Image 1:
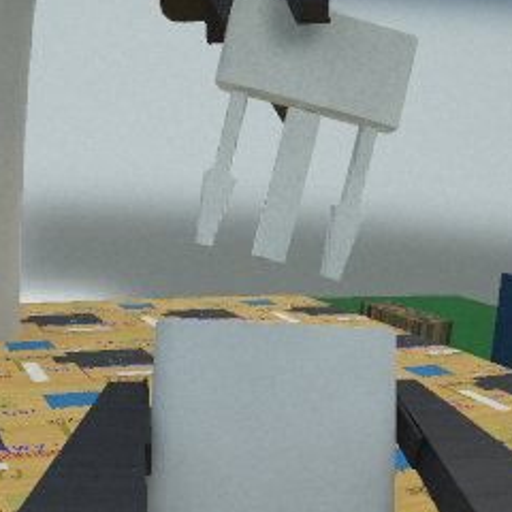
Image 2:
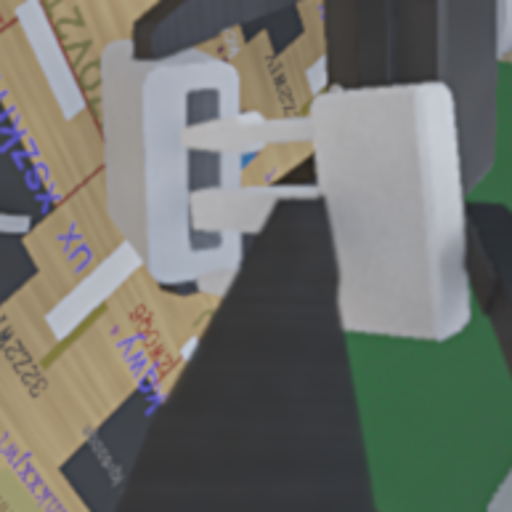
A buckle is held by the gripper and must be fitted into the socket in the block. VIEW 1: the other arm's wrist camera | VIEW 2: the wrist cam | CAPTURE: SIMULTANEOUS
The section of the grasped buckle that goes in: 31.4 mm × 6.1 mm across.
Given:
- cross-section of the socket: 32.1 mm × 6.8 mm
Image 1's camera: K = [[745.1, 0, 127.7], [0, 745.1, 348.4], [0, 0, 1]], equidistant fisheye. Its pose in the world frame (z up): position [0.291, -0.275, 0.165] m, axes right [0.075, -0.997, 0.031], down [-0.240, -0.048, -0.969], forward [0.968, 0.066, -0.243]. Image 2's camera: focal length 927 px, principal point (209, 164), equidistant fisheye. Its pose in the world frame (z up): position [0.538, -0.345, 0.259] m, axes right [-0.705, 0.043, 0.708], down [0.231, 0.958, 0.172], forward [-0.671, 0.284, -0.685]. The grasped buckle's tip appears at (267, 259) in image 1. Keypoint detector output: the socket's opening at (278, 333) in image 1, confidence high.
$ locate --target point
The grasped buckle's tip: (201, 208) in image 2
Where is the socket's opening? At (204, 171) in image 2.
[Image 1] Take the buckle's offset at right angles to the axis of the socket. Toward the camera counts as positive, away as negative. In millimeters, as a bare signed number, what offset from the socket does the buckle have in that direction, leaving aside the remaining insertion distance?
-6
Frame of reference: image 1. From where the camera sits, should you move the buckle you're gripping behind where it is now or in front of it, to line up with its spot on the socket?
In front
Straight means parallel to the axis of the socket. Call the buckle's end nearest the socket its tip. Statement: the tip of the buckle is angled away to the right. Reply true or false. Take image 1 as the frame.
false
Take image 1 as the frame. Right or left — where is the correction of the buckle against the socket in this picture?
Right
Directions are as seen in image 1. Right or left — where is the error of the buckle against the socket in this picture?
Left
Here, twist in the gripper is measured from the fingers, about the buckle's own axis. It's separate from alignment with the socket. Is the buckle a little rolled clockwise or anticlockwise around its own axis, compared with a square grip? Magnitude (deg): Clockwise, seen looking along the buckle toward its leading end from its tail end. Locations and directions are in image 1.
12° anticlockwise
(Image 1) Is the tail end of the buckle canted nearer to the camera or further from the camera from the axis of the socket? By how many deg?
26° nearer
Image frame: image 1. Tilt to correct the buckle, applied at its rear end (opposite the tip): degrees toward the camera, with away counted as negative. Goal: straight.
-26°
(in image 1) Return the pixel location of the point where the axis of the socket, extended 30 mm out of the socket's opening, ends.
(278, 180)
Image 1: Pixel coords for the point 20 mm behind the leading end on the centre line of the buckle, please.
(293, 158)
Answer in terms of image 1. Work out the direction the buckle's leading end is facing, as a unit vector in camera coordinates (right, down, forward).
[-0.22, 0.94, 0.26]
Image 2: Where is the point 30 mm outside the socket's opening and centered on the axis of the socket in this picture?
(263, 220)
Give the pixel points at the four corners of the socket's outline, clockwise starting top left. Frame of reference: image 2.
(185, 89), (220, 87), (222, 248), (189, 252)
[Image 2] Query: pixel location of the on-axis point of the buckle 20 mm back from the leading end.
(288, 209)
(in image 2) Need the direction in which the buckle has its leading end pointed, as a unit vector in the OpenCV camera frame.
[-0.70, 0.02, 0.72]
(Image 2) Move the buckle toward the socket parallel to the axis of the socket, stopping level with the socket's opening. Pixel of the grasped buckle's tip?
(175, 183)
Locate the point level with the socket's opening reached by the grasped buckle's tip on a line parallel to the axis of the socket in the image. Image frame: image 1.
(266, 340)
